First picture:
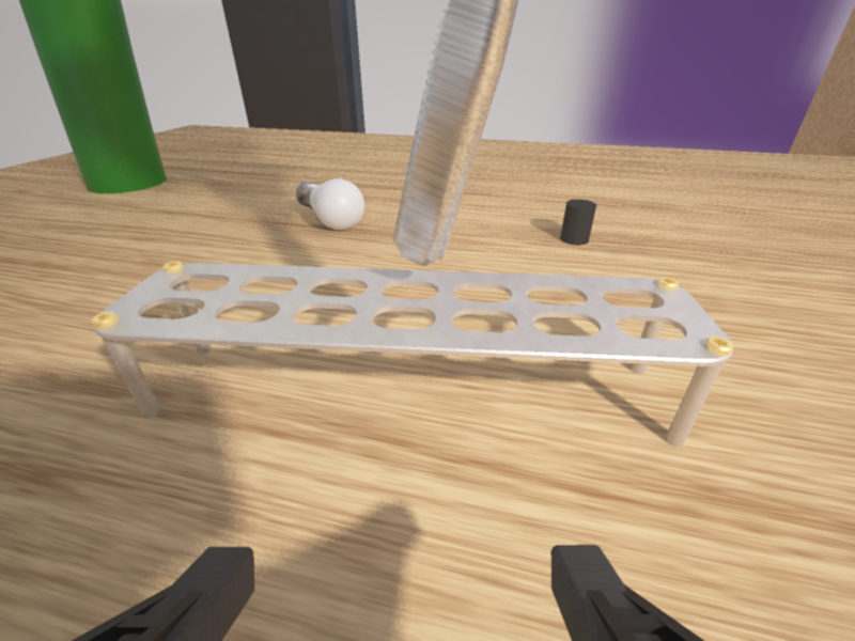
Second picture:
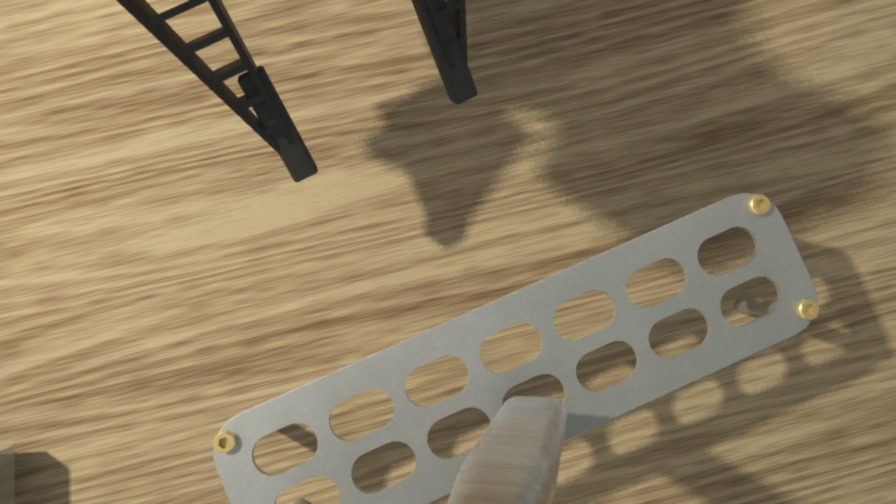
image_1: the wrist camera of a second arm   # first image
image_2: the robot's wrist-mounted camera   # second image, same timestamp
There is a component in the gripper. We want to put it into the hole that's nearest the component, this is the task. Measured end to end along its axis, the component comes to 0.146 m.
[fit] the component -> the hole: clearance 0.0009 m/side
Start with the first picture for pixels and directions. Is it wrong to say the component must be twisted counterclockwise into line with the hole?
No

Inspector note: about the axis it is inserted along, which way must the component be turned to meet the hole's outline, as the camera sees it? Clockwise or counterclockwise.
counterclockwise

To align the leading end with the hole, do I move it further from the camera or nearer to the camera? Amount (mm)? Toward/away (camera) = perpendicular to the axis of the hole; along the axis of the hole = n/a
0.1 mm nearer

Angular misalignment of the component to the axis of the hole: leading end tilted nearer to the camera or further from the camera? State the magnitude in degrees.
7° further

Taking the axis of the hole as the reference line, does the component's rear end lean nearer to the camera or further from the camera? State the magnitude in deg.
7° nearer

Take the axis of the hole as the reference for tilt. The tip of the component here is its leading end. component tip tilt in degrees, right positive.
-13

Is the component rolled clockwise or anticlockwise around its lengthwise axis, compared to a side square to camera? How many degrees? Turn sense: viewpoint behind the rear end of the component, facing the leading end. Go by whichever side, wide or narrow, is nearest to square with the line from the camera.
22° clockwise

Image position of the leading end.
(415, 257)

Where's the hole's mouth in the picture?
(409, 290)

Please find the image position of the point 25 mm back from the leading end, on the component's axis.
(436, 178)

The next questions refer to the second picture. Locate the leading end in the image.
(534, 412)

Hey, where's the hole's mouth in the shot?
(533, 399)

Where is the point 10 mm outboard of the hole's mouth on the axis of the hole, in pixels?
(540, 406)

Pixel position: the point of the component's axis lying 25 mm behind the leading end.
(524, 436)

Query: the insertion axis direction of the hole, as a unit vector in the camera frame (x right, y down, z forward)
[-0.03, 0.06, 1.00]

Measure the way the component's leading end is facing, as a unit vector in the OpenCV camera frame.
[0.23, 0.05, 0.97]

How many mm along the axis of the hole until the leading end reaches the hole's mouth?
11.2 mm

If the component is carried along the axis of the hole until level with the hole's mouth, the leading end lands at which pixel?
(527, 403)

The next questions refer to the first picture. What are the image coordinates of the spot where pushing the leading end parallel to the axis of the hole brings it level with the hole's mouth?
(416, 289)
